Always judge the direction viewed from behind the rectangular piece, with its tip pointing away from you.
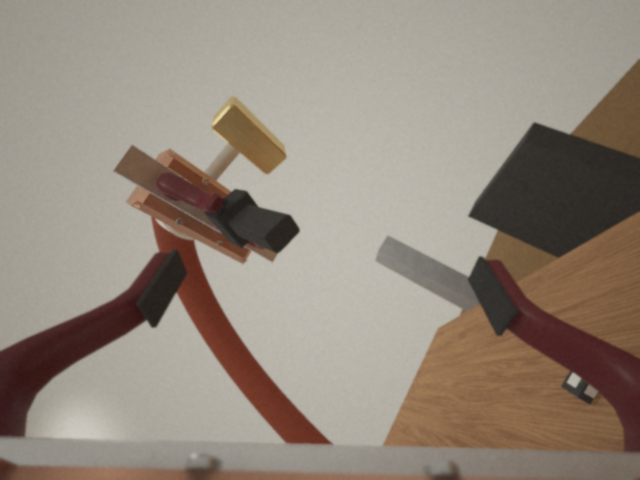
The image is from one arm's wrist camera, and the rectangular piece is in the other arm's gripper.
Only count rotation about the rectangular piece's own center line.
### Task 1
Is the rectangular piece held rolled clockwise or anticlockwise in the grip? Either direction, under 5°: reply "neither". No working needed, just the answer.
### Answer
anticlockwise

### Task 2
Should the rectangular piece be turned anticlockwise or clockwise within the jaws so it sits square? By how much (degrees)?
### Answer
clockwise, 17°
